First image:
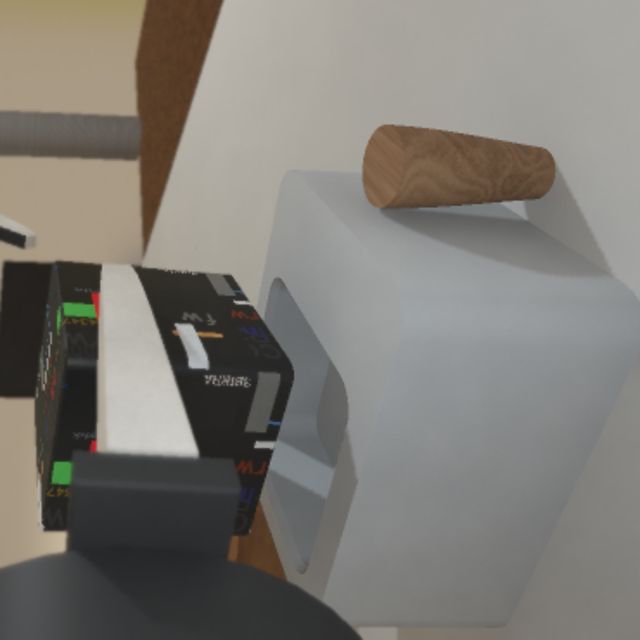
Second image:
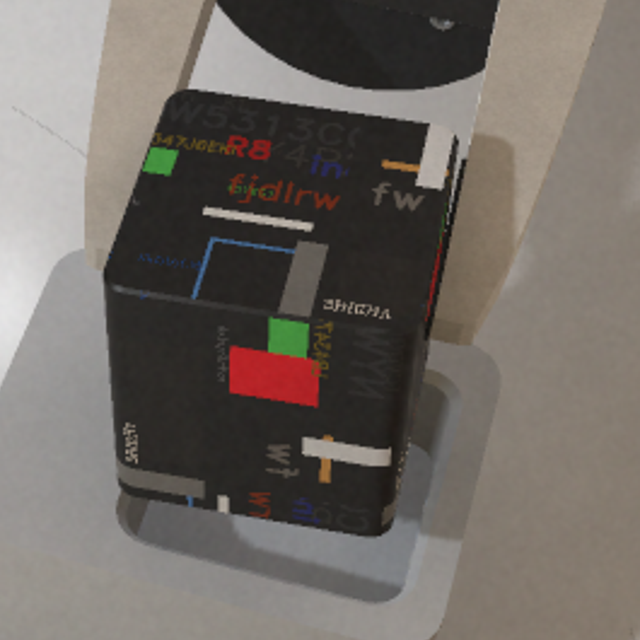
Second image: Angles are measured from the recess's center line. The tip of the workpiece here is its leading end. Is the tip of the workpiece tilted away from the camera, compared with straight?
No
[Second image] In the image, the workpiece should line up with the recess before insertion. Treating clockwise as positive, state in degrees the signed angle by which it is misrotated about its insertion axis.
-3°
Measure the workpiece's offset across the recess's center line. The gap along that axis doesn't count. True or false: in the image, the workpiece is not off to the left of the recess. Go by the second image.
False
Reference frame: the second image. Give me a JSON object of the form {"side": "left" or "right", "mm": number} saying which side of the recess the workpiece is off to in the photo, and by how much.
{"side": "left", "mm": 4.5}
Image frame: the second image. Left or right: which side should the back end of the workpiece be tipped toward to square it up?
Right
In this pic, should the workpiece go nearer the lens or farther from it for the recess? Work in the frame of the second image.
Farther
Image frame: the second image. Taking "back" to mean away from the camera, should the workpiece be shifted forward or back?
back
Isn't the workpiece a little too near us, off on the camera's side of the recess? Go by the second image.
Yes
